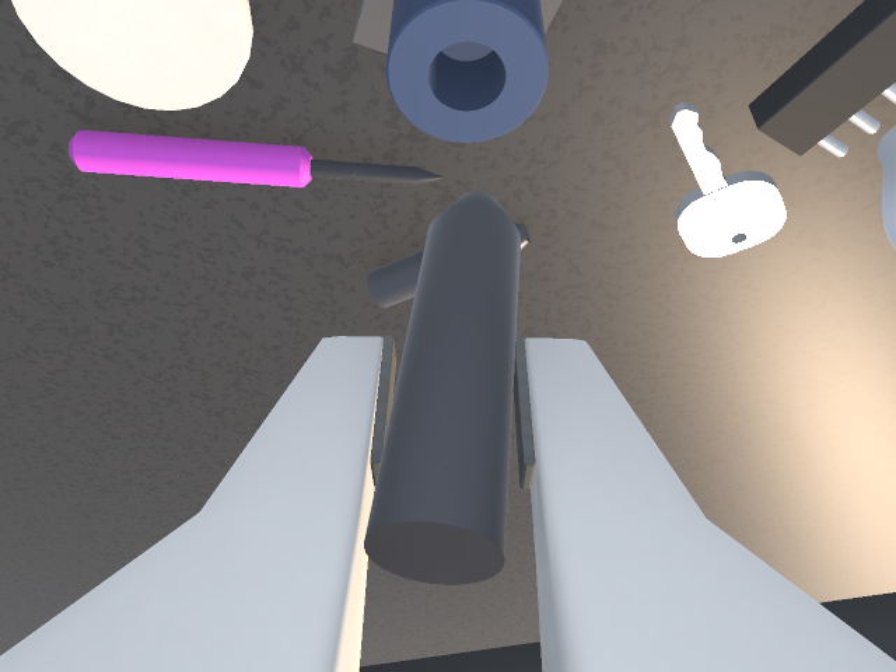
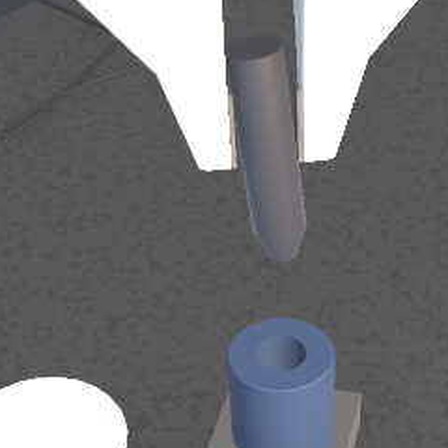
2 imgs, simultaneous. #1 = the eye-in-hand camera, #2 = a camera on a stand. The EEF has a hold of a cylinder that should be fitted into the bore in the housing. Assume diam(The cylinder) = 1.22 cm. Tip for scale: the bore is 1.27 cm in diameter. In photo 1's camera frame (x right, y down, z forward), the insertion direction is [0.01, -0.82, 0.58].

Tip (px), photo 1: (477, 208)
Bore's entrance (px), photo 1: (467, 78)
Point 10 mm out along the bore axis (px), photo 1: (467, 115)
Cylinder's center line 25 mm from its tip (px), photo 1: (460, 342)
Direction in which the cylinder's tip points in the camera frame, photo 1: [0.11, -0.73, 0.68]
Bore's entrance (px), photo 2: (280, 353)
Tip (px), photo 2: (284, 255)
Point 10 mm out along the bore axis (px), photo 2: (280, 322)
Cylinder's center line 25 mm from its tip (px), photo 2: (269, 157)
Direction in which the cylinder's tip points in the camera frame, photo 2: [0.11, 0.77, 0.63]
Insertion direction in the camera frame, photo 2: [-0.01, 0.70, 0.71]
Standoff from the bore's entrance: 3.05 cm
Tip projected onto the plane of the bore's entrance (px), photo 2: (286, 352)
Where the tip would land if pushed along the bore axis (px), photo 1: (475, 77)
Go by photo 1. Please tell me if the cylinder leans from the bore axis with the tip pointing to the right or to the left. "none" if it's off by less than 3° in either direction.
Right
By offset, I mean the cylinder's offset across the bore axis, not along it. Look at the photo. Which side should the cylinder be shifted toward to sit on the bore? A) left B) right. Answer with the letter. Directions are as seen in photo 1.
A
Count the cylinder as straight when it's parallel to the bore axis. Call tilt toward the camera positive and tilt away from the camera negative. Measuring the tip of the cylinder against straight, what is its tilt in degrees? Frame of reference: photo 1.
-8°
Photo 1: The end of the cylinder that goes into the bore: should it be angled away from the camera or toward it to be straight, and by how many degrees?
Toward the camera, 8°
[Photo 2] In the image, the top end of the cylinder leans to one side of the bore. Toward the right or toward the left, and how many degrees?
Toward the left, 6°
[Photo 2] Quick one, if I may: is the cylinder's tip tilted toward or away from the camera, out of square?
Toward
